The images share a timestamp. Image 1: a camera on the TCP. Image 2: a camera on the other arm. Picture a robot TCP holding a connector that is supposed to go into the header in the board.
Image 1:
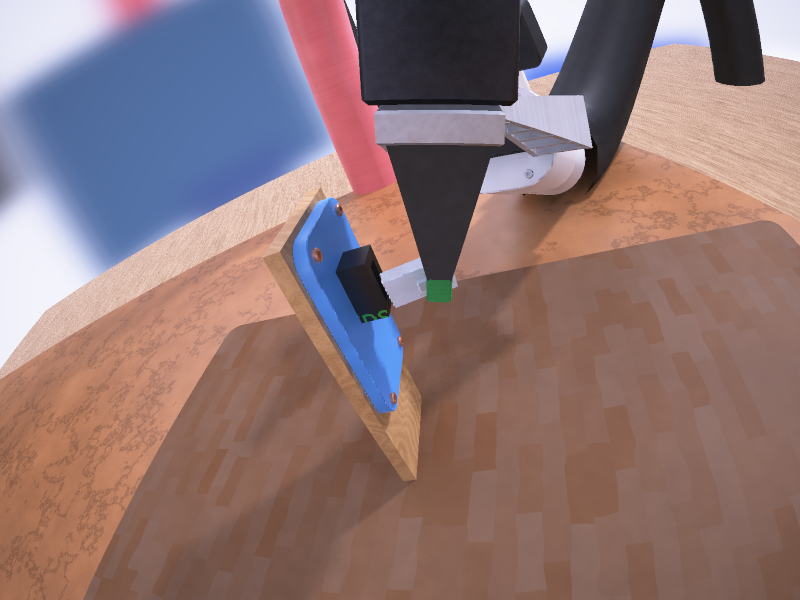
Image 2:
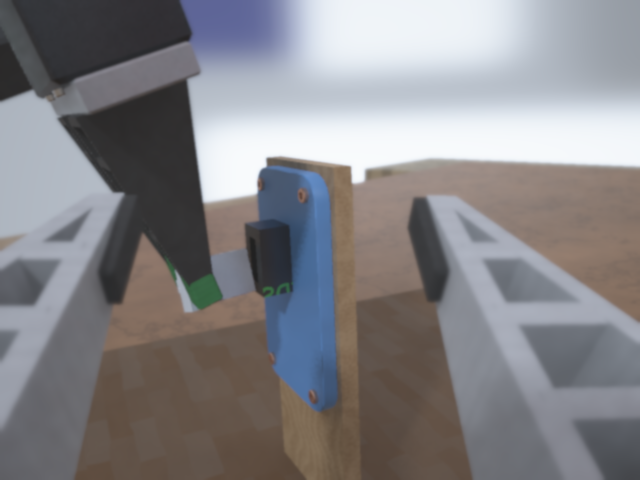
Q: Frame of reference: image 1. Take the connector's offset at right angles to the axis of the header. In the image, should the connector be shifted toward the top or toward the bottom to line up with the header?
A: Toward the top
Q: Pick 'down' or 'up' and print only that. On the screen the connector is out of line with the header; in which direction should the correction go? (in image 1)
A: up
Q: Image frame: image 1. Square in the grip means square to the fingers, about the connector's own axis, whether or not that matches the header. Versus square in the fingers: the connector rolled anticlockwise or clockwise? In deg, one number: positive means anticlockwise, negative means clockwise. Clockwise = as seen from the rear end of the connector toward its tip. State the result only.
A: +17
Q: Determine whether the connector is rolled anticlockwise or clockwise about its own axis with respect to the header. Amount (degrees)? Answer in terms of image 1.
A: Anticlockwise, 17 degrees
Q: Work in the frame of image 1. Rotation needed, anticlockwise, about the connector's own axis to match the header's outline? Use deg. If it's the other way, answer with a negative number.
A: -17
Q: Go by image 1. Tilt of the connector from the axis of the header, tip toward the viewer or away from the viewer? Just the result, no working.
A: Toward
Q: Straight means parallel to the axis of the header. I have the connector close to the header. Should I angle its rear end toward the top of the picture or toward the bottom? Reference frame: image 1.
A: Bottom
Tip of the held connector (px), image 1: x=387, y=291
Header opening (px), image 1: x=379, y=280
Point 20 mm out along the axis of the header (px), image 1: x=441, y=264
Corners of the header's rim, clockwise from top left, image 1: x=372, y=258, x=388, y=292, x=386, y=301, x=370, y=267
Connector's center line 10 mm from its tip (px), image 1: x=417, y=279
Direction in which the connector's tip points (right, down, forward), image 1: [-0.93, 0.36, 0.08]
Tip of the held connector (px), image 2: x=247, y=269
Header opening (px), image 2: x=253, y=259
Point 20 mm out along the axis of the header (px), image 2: x=186, y=271
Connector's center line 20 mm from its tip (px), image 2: x=186, y=285
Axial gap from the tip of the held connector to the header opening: 1.4 mm
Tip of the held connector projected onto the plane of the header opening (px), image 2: x=252, y=269
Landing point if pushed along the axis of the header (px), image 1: x=382, y=292
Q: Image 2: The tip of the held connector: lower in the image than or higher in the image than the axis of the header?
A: Lower
